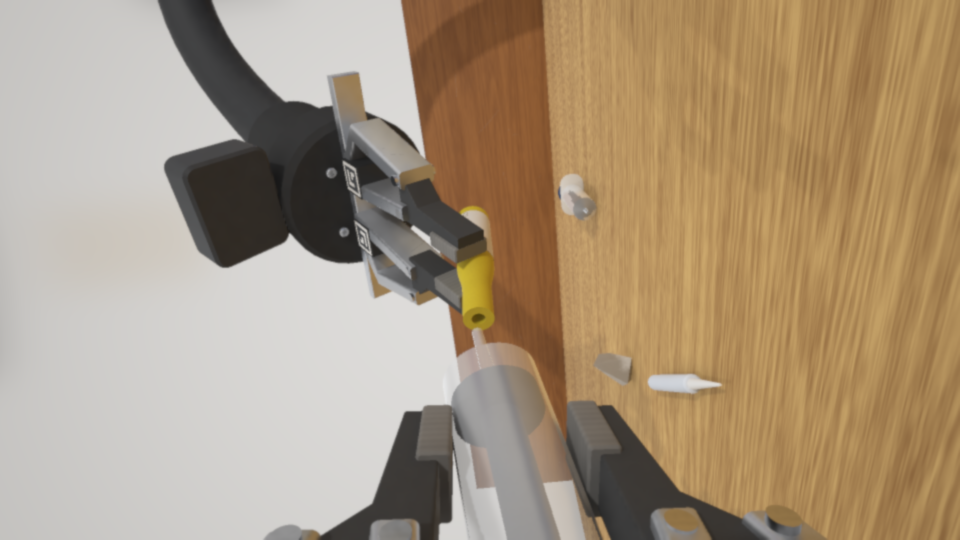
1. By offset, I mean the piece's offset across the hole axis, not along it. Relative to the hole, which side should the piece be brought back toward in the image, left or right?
Right

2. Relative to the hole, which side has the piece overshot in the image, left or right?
Left

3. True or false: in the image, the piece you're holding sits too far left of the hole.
True

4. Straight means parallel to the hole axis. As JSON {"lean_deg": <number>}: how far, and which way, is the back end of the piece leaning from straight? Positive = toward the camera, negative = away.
{"lean_deg": 3}

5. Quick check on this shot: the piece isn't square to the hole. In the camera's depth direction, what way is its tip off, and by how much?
Away from the camera, 3°

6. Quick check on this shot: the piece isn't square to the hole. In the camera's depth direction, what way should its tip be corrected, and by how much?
Toward the camera, 3°

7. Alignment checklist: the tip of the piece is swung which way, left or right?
left

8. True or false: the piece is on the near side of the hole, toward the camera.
True

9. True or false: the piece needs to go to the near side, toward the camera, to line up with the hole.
False
